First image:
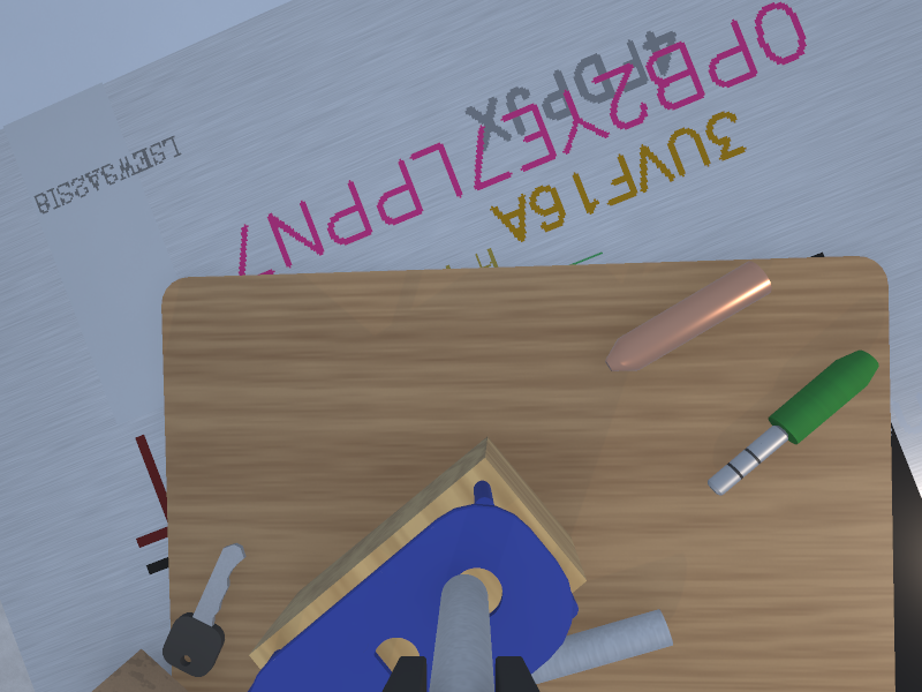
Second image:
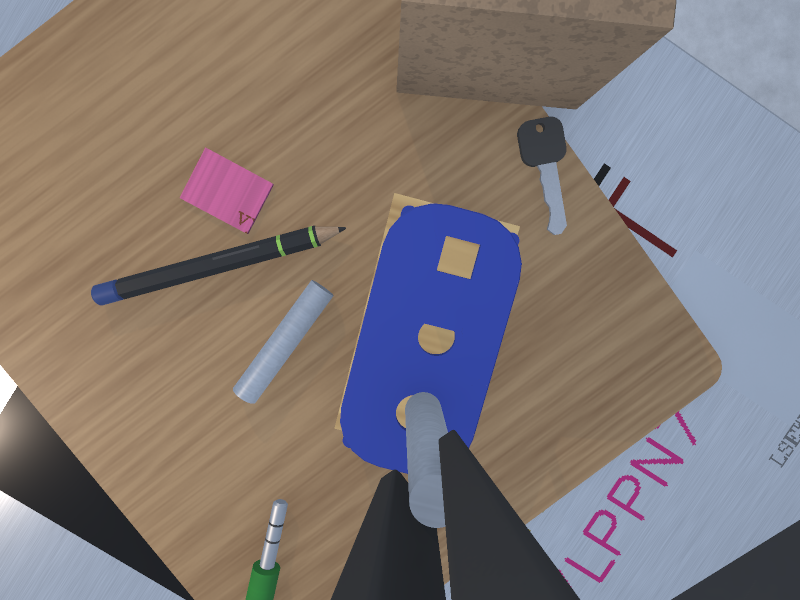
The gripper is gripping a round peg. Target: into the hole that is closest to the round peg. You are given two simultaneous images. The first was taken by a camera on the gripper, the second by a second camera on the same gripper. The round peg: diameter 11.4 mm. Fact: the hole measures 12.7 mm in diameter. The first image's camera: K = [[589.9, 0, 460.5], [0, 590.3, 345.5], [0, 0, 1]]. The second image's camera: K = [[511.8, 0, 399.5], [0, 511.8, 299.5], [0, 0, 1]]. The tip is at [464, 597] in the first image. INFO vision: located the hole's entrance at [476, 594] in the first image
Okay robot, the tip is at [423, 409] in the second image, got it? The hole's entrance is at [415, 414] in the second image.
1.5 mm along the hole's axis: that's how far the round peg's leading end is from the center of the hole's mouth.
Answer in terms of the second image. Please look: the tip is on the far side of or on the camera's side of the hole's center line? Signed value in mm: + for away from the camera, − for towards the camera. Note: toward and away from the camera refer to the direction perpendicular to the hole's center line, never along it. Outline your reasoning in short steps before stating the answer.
The second image: tip at [423, 409], hole at [415, 414]
The first image: tip at [464, 597], hole at [476, 594]
Let g be the gap along the axis, d the offset away from the second image's camera, and s the offset to the right in the second image
s ≈ 2.5 mm
In the second image it looks -1.1 mm out along the axis: 0.35 g + 0.94 d - 0.02 s = -1.1
In the first image it looks 0.7 mm out along the axis: 0.35 g - 0.8 d - 0.48 s = 0.7
Solving: g = 1.6 mm, d = -1.7 mm
Answer: -1.7
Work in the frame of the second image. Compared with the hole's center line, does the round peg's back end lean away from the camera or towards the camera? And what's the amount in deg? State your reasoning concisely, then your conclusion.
If it were straight, the round peg would be seen about 20° from end-on
It's seen about 19° from end-on
Its back end leans 20 - 19 = 1° towards the camera, so its tip points away from the camera
Answer: Towards, 1°
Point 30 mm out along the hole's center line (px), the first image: [479, 653]
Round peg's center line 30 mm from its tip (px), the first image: [462, 661]
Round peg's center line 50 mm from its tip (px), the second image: [434, 485]
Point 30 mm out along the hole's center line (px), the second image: [420, 455]
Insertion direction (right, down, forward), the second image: [-0.01, -0.13, 0.99]
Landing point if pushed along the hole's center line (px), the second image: [422, 408]
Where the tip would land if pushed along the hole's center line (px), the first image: [464, 595]
